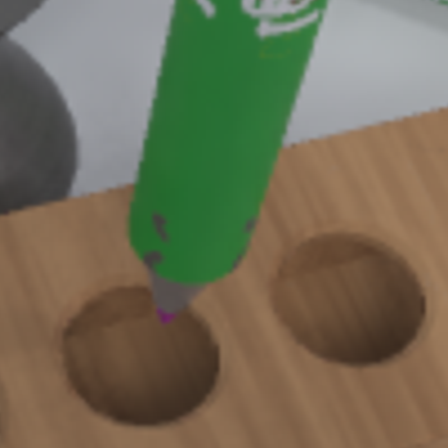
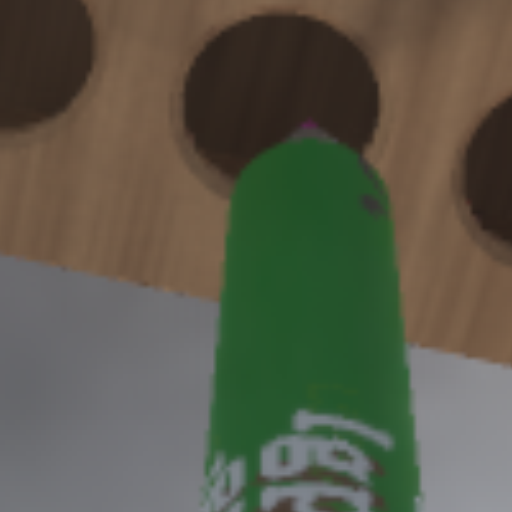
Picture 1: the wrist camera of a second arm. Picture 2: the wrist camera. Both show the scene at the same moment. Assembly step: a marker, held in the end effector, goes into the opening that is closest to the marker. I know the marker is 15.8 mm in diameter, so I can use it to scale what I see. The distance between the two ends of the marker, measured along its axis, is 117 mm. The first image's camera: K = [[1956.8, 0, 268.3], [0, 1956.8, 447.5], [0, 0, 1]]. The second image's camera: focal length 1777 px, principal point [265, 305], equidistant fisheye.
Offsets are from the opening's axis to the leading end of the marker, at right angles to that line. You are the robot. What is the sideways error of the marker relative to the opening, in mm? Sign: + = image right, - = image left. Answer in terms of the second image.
+3 mm
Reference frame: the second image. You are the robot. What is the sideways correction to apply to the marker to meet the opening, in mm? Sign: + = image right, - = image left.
-3 mm
